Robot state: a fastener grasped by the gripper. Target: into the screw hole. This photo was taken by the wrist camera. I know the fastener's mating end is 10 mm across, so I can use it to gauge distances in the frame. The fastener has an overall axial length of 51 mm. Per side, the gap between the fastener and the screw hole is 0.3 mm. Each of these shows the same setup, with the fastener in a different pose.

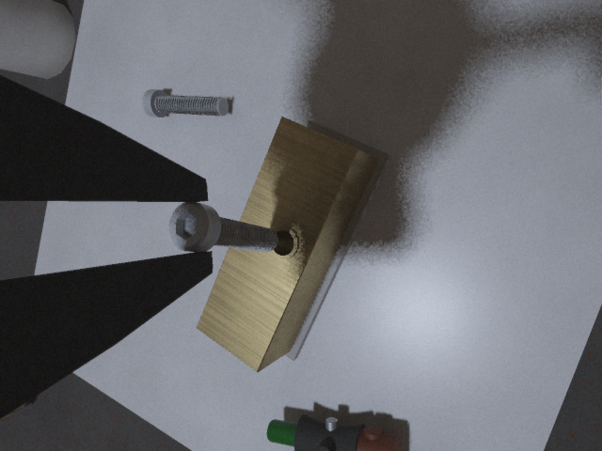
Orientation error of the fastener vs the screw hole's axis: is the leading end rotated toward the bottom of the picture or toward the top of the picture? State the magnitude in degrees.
8° down
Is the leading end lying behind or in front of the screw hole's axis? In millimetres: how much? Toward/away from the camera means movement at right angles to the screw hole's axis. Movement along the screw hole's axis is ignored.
3 mm behind
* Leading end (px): (267,240)
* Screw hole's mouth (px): (282,243)
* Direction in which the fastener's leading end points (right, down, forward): [0.42, 0.12, 0.90]
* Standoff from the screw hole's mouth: 6 mm

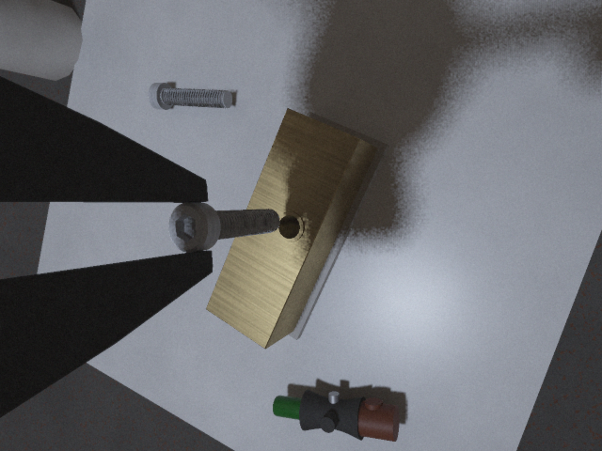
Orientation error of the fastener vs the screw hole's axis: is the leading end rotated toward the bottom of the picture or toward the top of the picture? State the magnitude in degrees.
0°
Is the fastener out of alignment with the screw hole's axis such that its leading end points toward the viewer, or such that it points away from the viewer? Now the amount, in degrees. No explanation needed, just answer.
3° toward
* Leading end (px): (270,220)
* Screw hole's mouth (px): (289,227)
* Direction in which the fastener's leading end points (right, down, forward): [0.44, -0.05, 0.90]
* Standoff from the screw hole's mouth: 18 mm

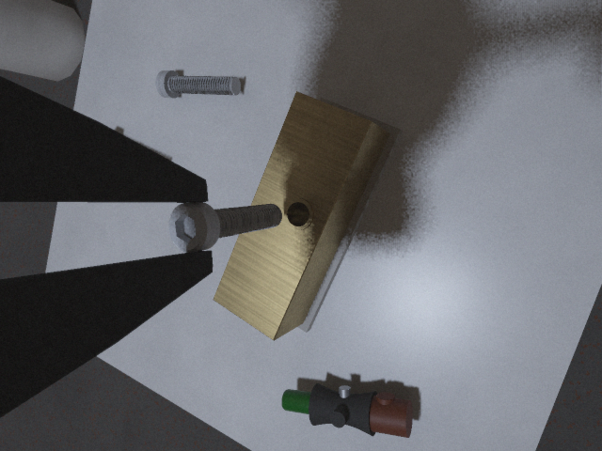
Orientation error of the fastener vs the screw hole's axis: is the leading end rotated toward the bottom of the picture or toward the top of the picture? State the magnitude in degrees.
3° up
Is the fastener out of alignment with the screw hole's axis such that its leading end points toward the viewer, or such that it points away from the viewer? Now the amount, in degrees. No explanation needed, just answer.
3° toward
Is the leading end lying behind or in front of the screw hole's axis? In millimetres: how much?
5 mm behind
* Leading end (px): (272,215)
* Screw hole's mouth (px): (298,214)
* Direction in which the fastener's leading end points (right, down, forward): [0.46, -0.10, 0.88]
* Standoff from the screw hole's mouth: 14 mm

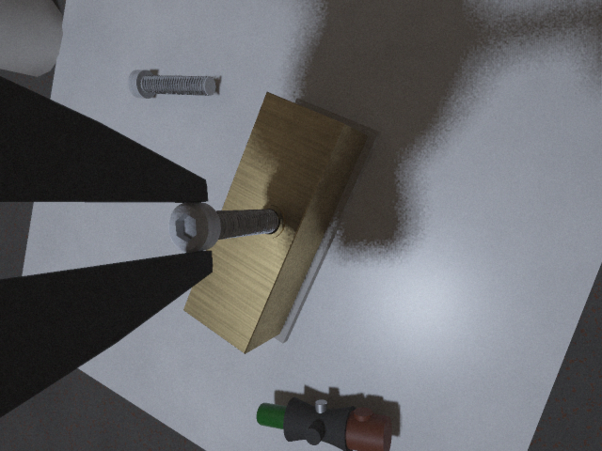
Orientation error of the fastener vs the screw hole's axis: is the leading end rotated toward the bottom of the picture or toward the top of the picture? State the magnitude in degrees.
0°
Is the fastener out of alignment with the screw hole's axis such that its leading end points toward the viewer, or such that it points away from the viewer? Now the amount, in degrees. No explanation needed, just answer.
0°
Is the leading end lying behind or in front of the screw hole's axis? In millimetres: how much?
0 mm
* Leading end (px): (268,221)
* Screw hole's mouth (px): (268,221)
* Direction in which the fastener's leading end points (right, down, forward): [0.42, -0.05, 0.90]
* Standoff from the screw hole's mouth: 0 mm

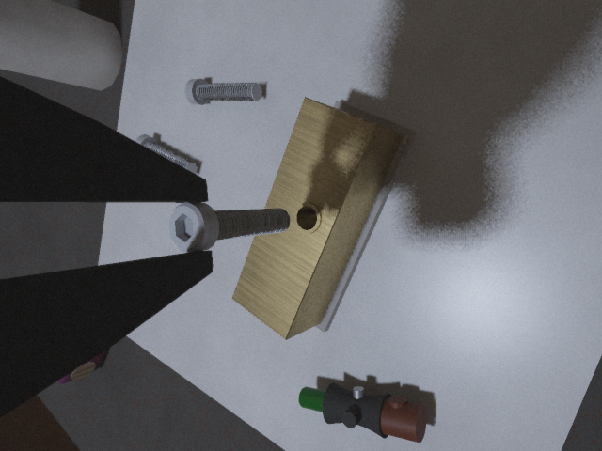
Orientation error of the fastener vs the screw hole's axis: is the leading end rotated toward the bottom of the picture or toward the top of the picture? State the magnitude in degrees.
0°
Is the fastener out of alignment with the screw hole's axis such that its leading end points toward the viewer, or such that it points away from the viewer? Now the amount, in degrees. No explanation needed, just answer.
0°
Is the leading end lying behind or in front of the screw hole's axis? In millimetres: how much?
0 mm
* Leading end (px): (280,220)
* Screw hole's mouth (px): (306,218)
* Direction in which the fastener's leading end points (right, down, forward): [0.54, -0.06, 0.84]
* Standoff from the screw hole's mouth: 20 mm

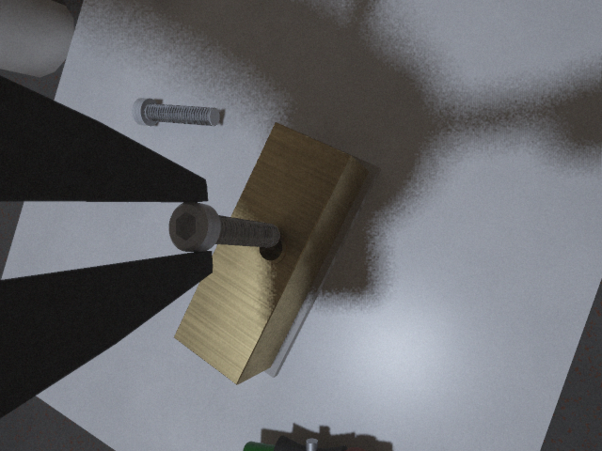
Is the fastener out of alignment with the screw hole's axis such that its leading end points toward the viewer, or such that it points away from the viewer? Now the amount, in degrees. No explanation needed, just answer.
5° toward
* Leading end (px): (269,235)
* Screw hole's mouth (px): (270,247)
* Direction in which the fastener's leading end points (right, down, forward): [0.44, 0.08, 0.90]
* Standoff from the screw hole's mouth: 1 mm

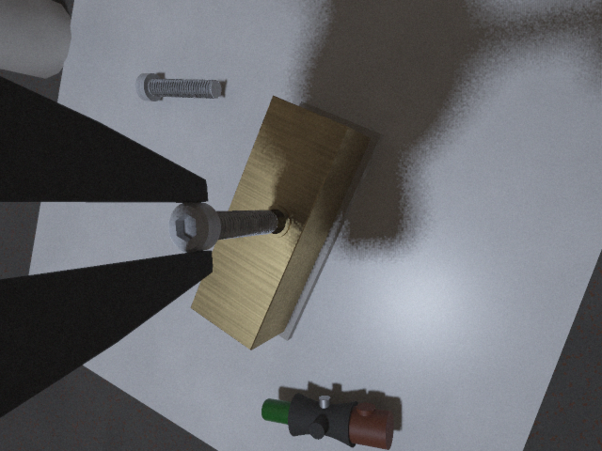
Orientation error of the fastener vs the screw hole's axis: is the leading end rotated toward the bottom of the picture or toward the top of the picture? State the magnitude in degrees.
0°
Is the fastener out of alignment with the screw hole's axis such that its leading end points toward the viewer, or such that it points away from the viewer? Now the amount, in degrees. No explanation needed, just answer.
0°
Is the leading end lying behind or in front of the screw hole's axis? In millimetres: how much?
0 mm
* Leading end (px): (267,222)
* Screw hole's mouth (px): (274,221)
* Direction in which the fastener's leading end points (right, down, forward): [0.42, -0.04, 0.91]
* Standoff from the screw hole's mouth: 6 mm

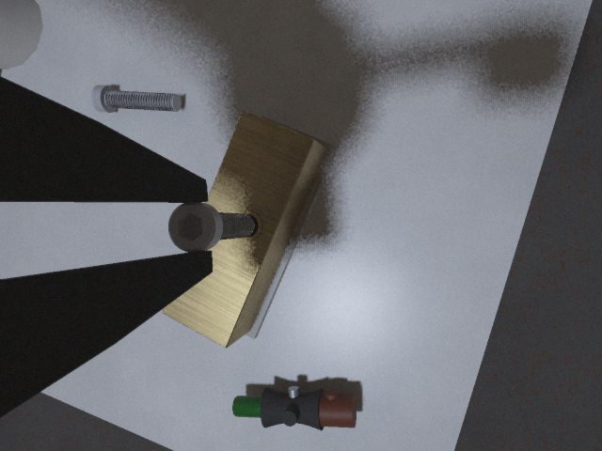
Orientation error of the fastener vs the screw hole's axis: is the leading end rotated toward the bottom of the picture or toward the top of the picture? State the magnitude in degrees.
1° down
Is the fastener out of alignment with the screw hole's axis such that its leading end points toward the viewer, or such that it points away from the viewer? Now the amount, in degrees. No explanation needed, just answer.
3° away
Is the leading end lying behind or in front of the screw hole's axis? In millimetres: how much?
5 mm in front
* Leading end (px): (243,225)
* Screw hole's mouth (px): (247,225)
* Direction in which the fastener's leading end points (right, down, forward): [0.18, -0.01, 0.98]
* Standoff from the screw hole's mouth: 17 mm
